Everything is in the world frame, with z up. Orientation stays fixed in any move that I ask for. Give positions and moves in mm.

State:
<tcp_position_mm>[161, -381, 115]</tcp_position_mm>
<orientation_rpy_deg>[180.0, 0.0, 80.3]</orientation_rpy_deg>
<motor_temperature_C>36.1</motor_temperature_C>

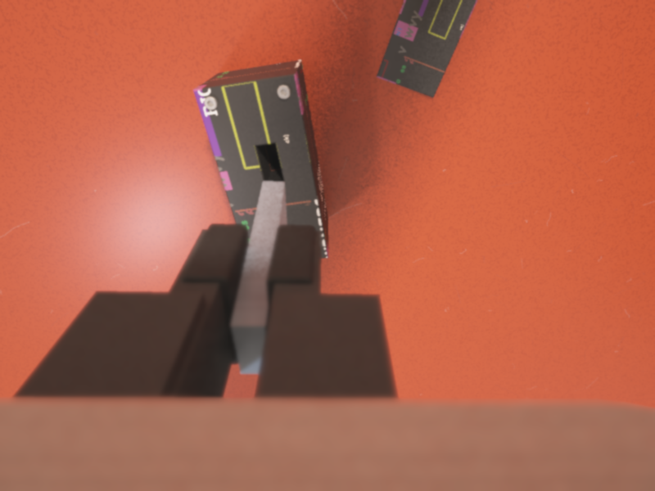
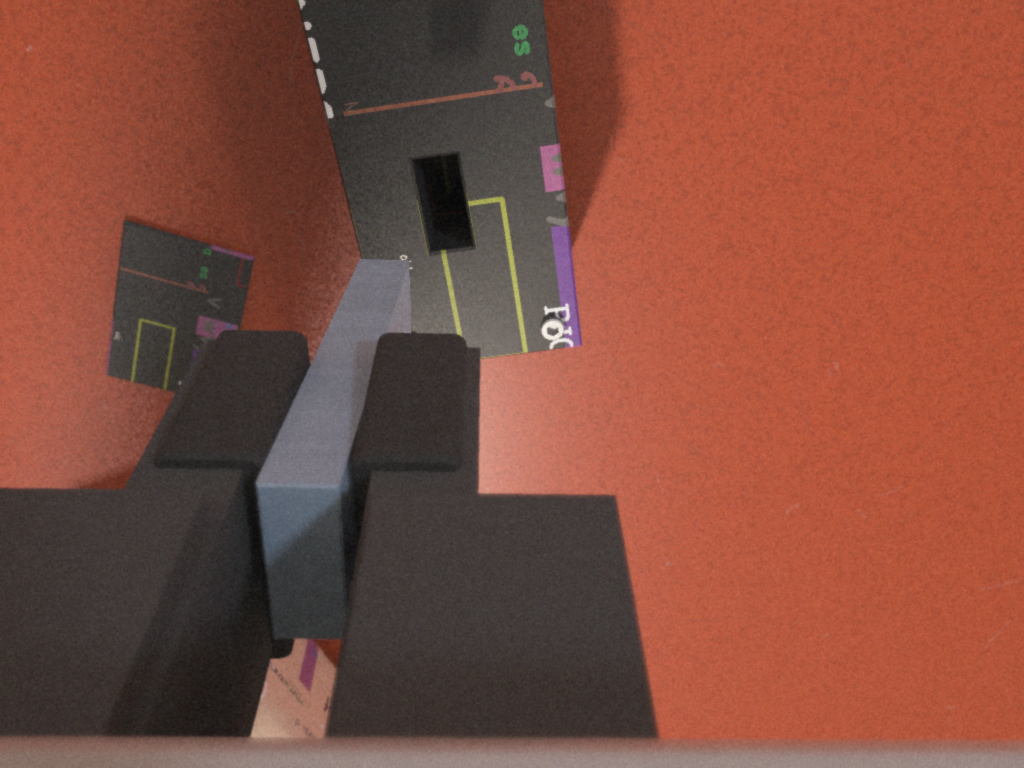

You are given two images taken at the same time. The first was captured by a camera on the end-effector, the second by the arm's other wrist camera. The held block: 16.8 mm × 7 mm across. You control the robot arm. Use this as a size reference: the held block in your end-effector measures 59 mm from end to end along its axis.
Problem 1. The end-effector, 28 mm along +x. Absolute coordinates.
[189, -381, 115]
